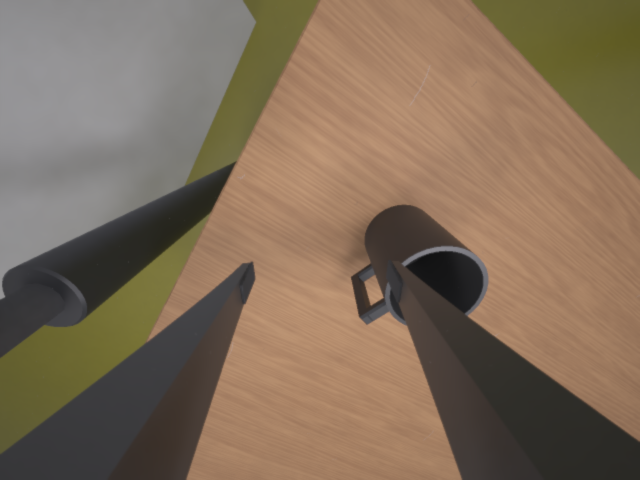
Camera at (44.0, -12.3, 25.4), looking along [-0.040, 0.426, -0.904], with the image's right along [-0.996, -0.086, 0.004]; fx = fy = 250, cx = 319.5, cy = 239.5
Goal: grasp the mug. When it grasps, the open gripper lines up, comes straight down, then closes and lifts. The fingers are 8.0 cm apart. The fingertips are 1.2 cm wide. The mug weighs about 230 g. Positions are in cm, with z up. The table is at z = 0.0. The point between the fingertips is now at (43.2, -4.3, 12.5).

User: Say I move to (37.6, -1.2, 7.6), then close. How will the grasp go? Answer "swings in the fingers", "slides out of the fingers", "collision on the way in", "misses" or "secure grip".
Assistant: secure grip

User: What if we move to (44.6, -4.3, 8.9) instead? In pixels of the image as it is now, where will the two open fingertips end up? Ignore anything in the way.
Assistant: (246, 242) and (355, 240)

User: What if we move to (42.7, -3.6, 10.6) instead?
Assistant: (268, 264) and (385, 262)

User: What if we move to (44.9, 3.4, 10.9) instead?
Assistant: (240, 340) and (341, 338)

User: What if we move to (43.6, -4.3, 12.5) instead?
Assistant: (247, 269) and (379, 267)
